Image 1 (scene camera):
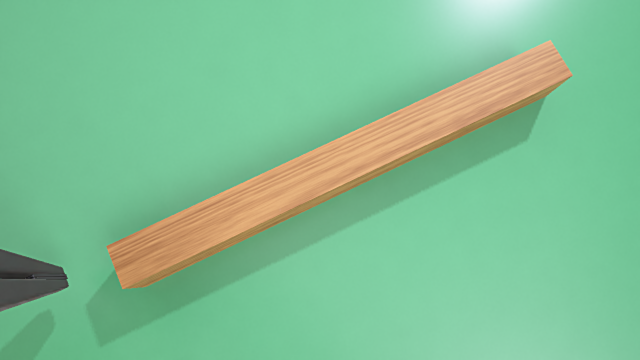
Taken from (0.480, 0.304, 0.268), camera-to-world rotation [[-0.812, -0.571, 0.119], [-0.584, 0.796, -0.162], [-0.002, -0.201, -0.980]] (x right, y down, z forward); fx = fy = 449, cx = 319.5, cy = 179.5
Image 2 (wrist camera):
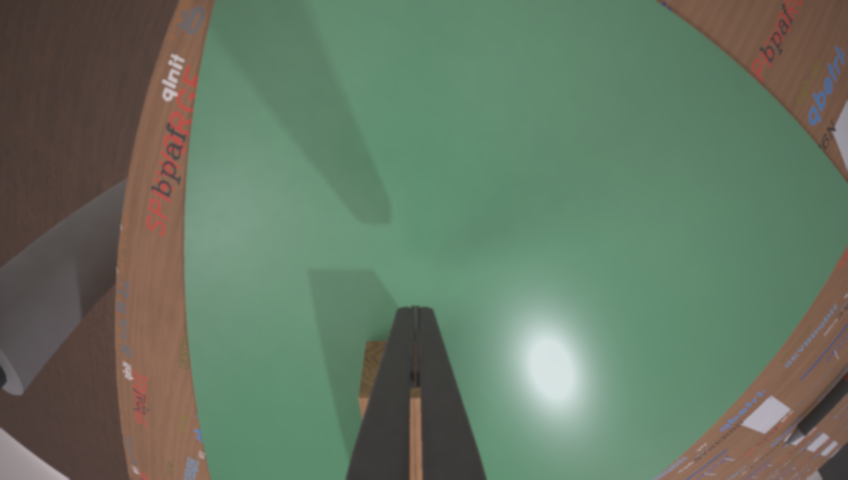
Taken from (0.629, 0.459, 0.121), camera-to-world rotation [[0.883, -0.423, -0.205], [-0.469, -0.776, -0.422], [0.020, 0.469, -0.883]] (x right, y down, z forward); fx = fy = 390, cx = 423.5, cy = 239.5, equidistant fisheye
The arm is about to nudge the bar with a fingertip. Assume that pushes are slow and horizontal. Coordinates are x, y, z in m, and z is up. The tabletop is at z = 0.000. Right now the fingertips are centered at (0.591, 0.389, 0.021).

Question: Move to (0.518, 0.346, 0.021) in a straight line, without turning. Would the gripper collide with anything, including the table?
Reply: Yes.
